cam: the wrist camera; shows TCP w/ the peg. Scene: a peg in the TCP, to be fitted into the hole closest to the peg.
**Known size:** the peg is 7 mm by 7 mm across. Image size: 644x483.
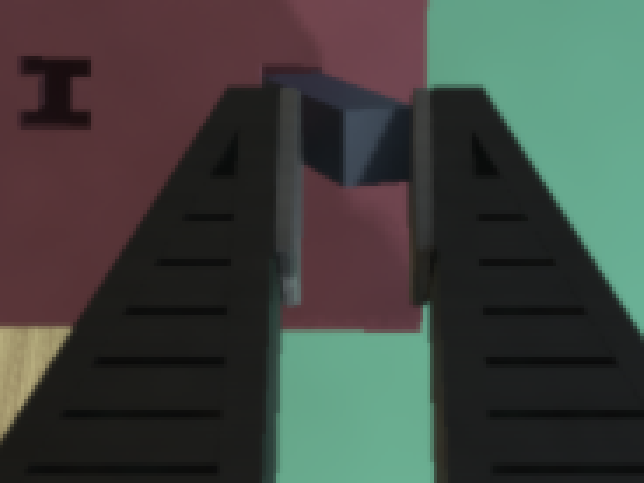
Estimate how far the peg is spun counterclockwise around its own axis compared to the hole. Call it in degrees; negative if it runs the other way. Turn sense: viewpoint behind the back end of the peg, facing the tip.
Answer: 1
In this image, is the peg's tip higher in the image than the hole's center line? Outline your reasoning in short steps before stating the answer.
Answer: Tip at (291, 105), hole at (290, 96)
Gap along the axis ≈ 11.2 mm
Pushed straight in, it lands at (296, 90)
Its miss has a component of 6.2 px up in the image
Scale that way ≈ 8.35 px/mm
Offset = 6.2 / 8.35 = 0.7 mm
=> yes
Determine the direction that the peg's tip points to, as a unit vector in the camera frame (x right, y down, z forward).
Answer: [-0.36, -0.05, 0.93]
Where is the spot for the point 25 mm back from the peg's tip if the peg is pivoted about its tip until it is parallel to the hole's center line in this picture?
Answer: (277, 149)
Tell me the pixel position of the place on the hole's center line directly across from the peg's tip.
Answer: (285, 111)
